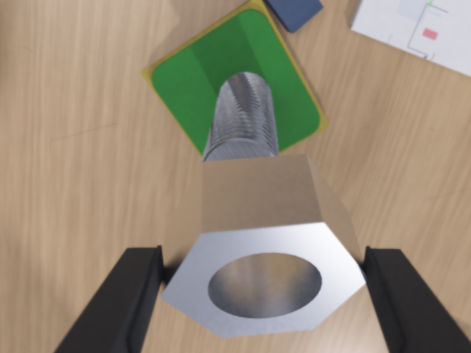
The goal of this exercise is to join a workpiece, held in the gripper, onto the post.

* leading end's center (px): (258, 217)
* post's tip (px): (240, 175)
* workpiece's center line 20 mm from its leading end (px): (265, 286)
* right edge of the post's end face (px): (277, 177)
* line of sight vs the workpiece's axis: 47°

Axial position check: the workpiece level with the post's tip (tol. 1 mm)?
no
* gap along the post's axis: 23.3 mm
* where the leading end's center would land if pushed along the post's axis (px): (257, 175)
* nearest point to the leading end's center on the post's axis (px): (237, 217)

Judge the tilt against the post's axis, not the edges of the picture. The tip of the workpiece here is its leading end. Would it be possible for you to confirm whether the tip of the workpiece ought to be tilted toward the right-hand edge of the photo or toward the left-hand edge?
It ought to be tilted toward the right-hand edge.

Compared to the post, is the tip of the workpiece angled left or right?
Left.

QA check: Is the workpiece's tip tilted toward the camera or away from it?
The tip is tilted 16° toward the camera.

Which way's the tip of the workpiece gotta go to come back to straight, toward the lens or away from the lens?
Away
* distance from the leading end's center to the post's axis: 5.1 mm
